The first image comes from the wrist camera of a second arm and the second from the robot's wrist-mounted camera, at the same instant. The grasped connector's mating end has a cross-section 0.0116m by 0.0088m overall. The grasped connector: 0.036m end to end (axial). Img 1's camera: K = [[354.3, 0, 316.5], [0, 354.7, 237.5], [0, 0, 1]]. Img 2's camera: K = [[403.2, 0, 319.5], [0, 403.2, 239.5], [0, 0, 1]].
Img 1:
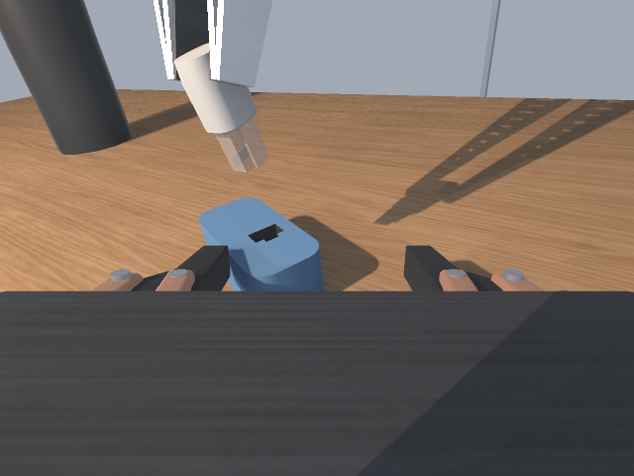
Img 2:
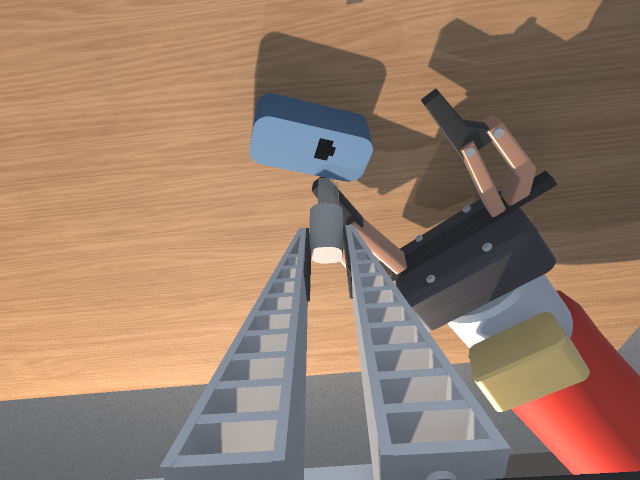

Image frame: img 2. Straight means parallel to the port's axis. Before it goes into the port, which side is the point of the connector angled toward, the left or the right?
It's angled toward the right.

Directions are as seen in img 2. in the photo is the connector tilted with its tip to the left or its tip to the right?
right

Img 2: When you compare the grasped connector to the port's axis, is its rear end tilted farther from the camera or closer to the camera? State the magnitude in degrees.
farther, 13 deg

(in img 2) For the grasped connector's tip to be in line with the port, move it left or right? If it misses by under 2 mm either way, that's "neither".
neither

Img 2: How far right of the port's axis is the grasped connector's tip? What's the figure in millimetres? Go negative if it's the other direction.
0.3

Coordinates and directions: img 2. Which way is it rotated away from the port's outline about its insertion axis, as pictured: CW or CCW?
CCW

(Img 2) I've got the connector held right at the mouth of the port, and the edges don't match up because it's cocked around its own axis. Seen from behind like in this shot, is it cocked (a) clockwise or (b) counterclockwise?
b

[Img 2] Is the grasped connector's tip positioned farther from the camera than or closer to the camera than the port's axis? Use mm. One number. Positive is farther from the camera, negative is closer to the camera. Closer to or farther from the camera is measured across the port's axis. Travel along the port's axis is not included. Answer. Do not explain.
0.1
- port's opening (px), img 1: (265, 233)
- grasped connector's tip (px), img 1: (251, 162)
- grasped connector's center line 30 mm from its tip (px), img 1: (210, 73)
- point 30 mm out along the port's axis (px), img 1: (250, 158)
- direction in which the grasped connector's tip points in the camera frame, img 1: [0.27, 0.72, 0.64]
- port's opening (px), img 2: (323, 149)
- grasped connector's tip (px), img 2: (326, 185)
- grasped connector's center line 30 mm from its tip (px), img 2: (326, 242)
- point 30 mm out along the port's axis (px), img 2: (326, 187)
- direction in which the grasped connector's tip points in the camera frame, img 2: [0.01, -0.87, 0.50]
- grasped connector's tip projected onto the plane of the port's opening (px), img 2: (324, 149)
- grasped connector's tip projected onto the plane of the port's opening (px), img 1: (266, 233)
